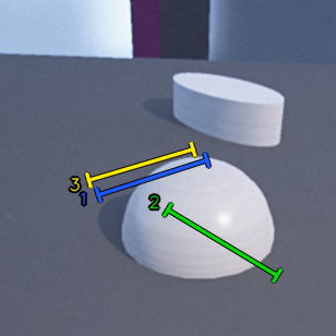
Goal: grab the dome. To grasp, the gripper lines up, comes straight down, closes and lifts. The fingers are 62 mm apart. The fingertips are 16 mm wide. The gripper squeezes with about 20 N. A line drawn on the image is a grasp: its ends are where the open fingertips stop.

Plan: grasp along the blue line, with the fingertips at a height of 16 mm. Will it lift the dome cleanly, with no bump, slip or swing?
No.
